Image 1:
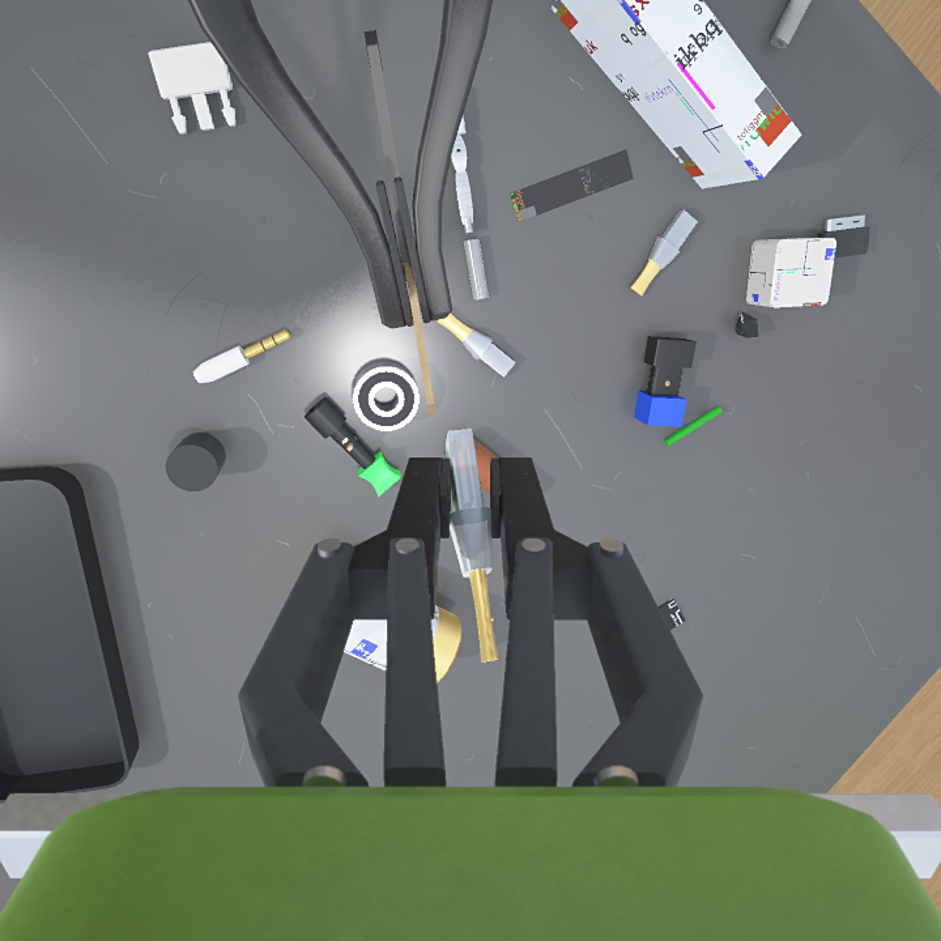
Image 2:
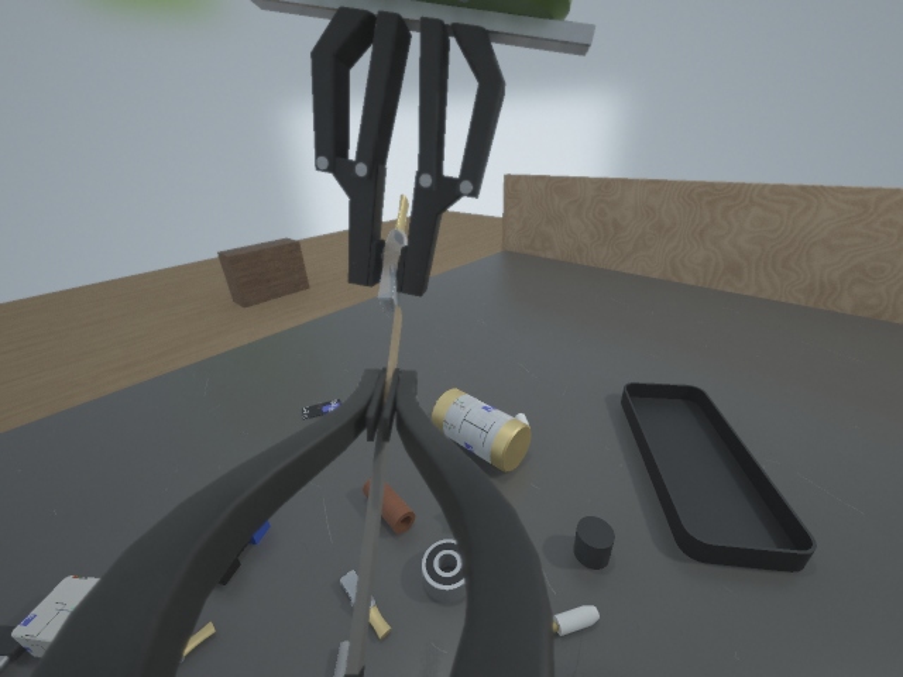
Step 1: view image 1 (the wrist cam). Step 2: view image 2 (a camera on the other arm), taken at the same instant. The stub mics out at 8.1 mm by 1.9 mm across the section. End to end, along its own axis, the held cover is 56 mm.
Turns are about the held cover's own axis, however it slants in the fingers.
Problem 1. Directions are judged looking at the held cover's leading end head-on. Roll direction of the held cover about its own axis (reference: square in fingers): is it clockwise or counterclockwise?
counterclockwise
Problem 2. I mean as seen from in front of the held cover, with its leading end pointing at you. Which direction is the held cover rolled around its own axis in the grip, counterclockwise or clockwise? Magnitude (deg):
counterclockwise, 5°
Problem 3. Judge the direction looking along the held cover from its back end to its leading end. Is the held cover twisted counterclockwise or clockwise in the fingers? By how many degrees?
clockwise, 5°
